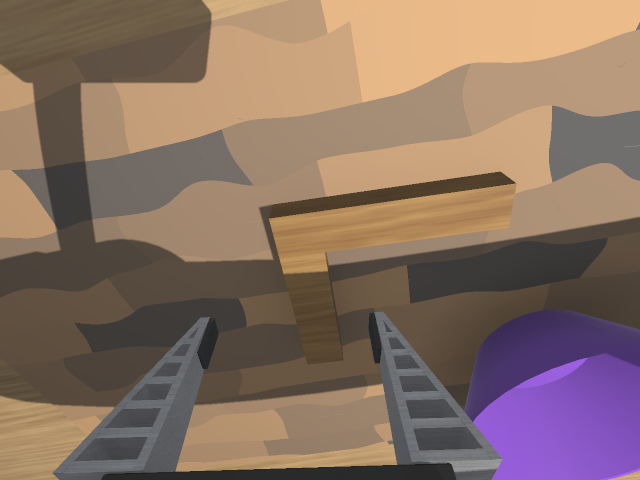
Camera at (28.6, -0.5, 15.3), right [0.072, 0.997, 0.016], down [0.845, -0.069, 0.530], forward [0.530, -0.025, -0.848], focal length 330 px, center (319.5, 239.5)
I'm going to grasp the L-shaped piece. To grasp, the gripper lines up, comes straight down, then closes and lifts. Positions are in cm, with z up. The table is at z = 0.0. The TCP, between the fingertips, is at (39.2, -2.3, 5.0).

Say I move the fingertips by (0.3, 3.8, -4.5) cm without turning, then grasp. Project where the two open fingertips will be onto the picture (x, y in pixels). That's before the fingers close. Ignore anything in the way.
(307, 263) and (427, 259)

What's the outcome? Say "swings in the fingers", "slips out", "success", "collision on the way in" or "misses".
collision on the way in

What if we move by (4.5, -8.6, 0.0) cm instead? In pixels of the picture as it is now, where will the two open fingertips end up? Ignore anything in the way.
(72, 397) and (200, 393)

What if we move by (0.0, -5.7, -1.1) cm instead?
(102, 315) and (243, 311)
